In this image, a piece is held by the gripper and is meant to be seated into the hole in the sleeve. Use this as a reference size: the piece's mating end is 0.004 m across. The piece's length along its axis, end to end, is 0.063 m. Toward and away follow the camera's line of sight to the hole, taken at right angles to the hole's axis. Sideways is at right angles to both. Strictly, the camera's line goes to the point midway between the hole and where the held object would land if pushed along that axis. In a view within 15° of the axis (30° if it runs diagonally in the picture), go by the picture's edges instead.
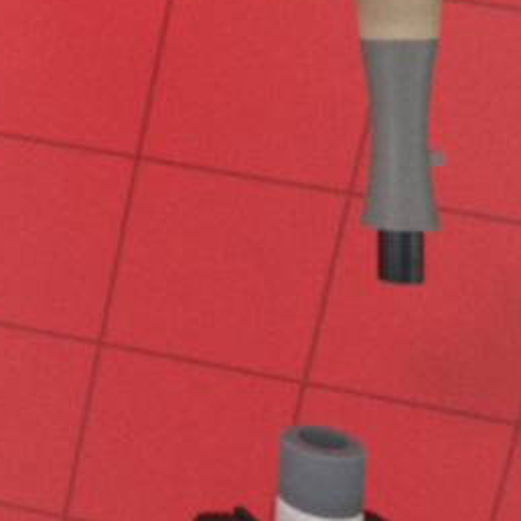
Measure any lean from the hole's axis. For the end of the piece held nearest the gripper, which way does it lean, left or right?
left
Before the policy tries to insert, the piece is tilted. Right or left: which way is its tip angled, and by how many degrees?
Right, 3 degrees
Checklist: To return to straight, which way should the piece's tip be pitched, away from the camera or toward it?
The tip should be pitched 5° away from the camera.
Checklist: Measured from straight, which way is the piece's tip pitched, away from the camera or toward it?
The tip is pitched 5° toward the camera.
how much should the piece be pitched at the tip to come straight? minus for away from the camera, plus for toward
-5°
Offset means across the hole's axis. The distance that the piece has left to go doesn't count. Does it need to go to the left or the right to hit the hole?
left
